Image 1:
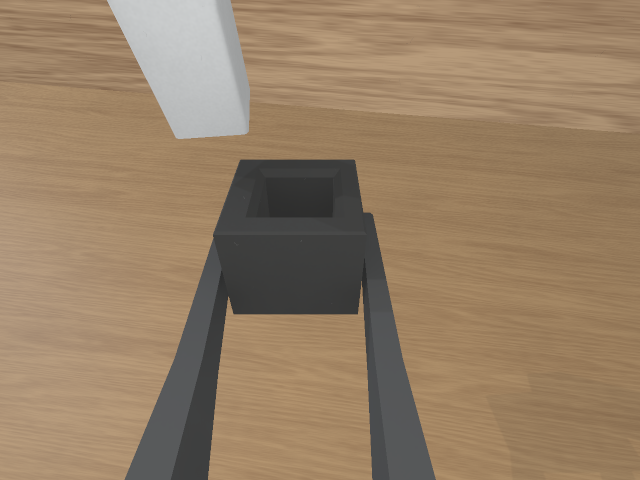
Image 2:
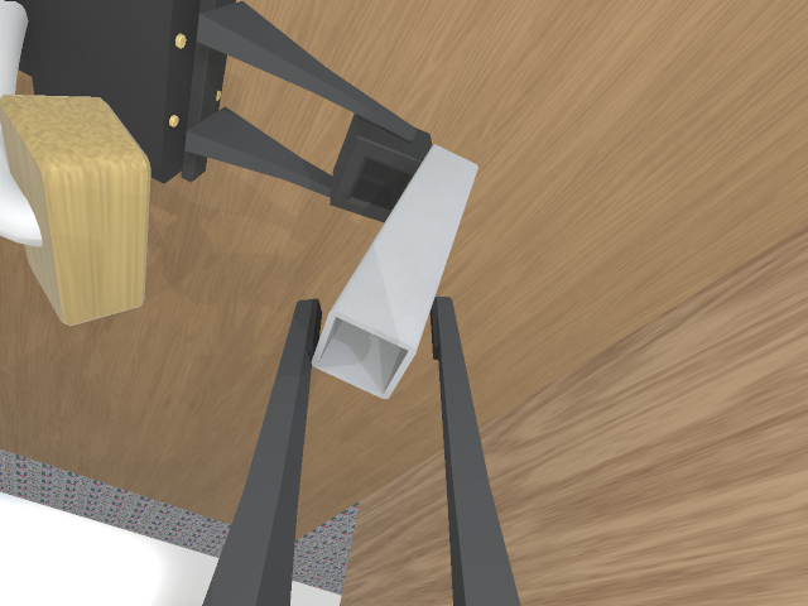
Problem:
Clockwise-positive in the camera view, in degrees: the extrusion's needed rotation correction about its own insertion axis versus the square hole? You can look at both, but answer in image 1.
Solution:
5°
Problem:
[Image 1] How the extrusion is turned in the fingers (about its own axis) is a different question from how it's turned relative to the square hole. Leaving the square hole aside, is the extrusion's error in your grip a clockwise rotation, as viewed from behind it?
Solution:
Yes
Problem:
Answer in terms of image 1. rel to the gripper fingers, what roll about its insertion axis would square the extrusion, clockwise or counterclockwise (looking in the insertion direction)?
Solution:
counterclockwise
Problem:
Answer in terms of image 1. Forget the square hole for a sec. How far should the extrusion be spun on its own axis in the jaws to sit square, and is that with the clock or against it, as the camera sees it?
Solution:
22 degrees against the clock
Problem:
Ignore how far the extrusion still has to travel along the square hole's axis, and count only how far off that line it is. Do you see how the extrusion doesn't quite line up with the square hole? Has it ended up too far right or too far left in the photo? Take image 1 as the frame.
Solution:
It's ended up too far left.
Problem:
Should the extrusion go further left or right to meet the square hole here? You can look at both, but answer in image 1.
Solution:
right
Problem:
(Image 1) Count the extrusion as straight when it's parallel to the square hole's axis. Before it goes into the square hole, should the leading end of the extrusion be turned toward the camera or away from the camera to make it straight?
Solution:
toward
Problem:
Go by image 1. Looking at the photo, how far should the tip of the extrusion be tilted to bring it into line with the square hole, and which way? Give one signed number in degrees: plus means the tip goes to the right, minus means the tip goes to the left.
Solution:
-5°
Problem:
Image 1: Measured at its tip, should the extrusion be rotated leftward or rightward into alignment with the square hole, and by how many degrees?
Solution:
Leftward, 5°
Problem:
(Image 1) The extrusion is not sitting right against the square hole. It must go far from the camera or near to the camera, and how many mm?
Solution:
Near to the camera, by 22.4 mm.
